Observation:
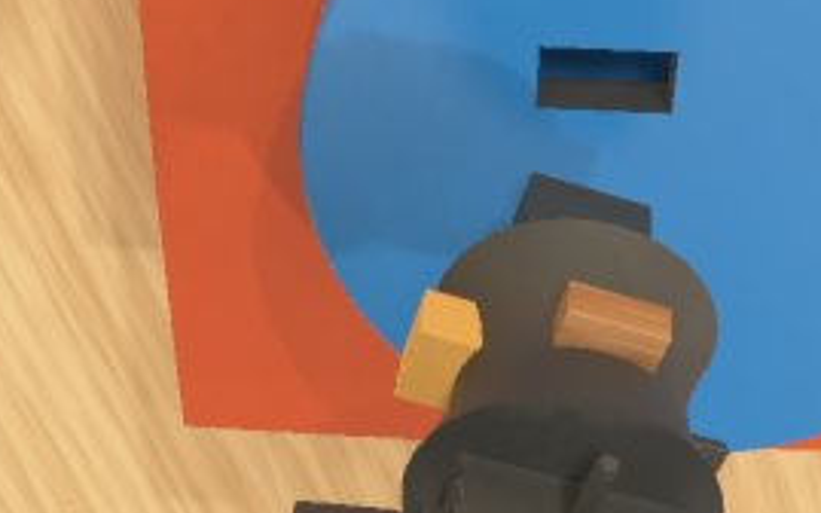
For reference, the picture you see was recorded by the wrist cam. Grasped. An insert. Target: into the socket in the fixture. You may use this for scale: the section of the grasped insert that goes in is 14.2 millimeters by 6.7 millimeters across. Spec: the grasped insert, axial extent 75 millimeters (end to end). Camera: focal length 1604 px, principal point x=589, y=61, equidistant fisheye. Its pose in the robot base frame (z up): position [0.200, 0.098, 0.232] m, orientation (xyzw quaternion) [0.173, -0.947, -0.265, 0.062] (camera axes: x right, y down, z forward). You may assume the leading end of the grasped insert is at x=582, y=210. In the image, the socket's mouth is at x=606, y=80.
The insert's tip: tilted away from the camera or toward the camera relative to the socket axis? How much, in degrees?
Toward, 1 degree

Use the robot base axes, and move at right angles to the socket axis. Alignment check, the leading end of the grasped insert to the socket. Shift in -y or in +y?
-y

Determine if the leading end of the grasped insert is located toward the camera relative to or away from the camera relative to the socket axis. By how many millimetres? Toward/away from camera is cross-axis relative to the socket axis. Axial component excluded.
Away, 10.7 mm

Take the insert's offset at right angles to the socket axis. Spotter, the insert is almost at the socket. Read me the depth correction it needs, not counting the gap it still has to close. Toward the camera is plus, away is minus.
+10.7 mm

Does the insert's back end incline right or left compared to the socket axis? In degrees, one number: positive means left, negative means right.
4

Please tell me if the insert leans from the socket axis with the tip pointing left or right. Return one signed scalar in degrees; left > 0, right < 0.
-4

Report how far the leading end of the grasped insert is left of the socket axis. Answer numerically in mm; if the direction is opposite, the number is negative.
3.4

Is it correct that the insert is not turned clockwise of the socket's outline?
No

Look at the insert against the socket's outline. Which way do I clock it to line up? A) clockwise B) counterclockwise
B

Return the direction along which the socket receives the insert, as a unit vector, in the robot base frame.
[0.00, 0.00, -1.00]

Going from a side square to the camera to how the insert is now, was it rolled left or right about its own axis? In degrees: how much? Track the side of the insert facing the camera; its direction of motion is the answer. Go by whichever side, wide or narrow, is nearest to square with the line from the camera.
Right, 16 degrees

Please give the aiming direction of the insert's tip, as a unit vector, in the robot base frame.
[-0.05, -0.04, -1.00]
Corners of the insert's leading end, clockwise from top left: x=534, y=171, x=648, y=205, x=629, y=247, x=516, y=214
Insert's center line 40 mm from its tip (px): x=564, y=472
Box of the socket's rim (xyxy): [535, 46, 678, 114]
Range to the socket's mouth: 18.2 cm
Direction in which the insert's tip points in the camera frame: [0.04, -0.54, 0.84]

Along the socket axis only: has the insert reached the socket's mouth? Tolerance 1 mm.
No
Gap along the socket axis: 10.0 mm
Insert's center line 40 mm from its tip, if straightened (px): x=592, y=467
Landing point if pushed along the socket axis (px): x=580, y=158
